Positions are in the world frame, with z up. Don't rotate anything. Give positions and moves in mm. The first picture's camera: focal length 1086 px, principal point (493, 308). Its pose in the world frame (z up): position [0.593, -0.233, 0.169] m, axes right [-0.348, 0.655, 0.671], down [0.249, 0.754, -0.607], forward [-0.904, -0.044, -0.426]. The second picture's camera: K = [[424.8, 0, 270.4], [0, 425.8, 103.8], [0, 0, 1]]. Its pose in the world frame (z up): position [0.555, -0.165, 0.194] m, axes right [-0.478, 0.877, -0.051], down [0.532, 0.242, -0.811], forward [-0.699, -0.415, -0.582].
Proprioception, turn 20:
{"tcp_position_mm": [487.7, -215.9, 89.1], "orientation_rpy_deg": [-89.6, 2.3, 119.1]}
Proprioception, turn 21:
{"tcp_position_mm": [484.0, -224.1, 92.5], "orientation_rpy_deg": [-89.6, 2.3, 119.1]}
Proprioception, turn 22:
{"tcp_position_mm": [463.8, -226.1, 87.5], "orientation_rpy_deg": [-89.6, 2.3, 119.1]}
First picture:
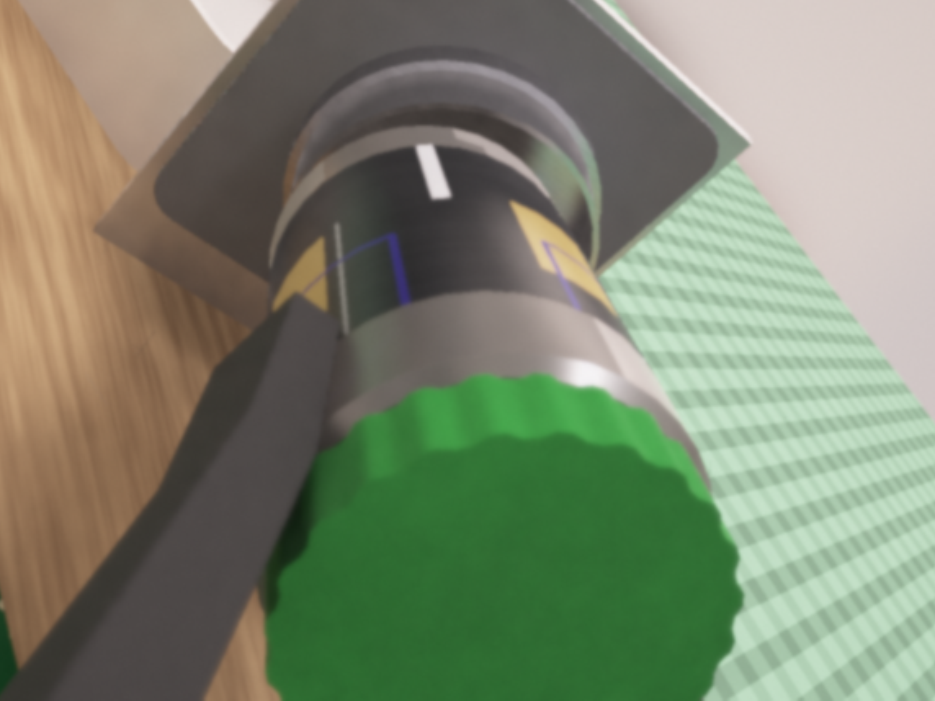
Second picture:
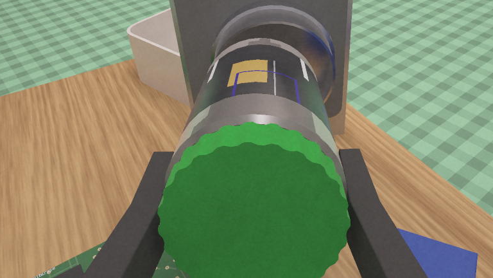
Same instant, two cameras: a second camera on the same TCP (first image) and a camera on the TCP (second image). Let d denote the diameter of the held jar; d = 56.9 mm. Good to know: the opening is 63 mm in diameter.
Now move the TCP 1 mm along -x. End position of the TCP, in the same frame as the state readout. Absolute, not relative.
[462.8, -226.1, 87.5]
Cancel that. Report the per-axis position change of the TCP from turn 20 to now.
[-23.9, -10.2, -1.6]
